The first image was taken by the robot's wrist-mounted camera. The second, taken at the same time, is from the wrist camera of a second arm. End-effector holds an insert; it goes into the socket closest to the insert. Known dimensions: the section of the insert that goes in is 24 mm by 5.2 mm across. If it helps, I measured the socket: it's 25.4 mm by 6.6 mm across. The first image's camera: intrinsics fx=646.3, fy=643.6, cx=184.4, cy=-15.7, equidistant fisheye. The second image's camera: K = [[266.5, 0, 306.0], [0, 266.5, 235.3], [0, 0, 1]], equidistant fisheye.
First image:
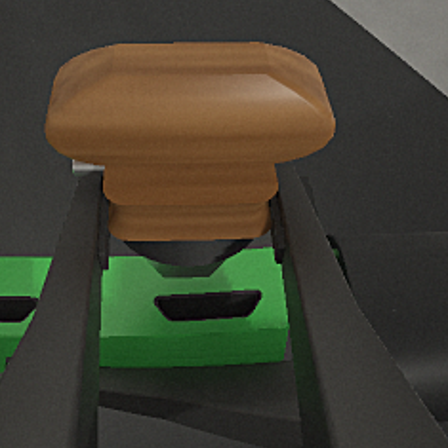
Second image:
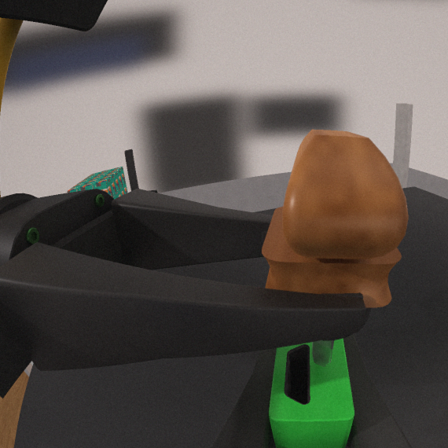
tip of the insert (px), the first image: [186, 272]
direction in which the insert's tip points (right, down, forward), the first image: [-0.01, 0.87, 0.50]
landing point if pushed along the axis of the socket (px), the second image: [318, 361]
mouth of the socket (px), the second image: [297, 371]
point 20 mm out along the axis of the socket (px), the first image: [205, 263]
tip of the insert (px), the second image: [318, 349]
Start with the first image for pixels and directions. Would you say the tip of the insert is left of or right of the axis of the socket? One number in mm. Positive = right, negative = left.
-5
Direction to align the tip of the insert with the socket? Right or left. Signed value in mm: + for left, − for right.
-5
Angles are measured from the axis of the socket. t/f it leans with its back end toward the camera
false
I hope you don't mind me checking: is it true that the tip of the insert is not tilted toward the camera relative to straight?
No
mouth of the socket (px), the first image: [208, 306]
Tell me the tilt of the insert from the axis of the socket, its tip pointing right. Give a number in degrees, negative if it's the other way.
-4
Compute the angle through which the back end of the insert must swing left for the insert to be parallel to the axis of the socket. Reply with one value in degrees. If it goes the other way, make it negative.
4
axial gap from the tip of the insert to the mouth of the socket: 6 mm
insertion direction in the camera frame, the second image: [0.00, 0.93, 0.36]
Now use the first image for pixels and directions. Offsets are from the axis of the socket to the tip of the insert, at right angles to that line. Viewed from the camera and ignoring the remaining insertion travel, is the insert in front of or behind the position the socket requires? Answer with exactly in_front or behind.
behind
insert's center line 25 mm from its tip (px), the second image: [323, 289]
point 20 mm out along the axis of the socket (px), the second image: [296, 327]
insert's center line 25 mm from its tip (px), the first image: [187, 208]
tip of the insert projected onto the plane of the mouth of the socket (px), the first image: [187, 284]
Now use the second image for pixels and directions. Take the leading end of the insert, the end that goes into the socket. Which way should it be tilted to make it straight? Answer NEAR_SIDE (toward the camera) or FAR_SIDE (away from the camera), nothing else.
NEAR_SIDE
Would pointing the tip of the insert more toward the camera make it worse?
No
